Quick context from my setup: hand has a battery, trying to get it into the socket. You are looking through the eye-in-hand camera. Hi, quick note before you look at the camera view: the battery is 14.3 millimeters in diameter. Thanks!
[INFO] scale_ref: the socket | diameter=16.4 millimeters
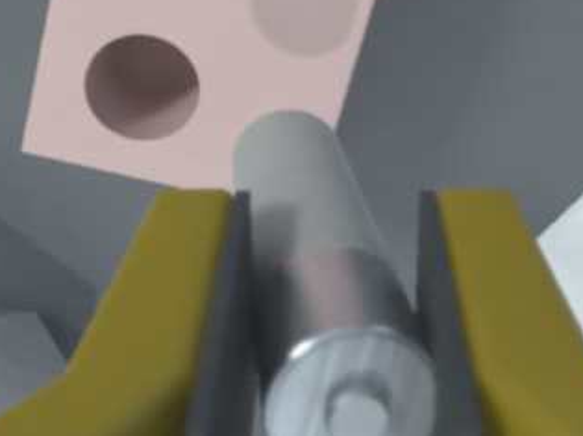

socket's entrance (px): [142, 88]
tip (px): [287, 161]
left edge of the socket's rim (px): [85, 76]
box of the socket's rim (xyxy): [84, 34, 199, 140]
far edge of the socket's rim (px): [131, 139]
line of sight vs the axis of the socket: 24.0°
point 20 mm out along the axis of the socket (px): [115, 149]
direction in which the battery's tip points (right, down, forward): [-0.16, -0.24, 0.96]
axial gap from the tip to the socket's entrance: 16 mm
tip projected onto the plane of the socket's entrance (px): [288, 110]
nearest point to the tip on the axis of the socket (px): [121, 136]
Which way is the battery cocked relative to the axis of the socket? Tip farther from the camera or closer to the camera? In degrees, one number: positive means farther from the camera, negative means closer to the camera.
5.4
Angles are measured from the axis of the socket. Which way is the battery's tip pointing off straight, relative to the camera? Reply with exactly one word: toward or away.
away
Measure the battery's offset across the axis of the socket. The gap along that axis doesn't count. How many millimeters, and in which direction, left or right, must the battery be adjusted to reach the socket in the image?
21 mm, left
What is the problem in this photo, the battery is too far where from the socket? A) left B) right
B
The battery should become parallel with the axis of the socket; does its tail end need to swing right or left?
left
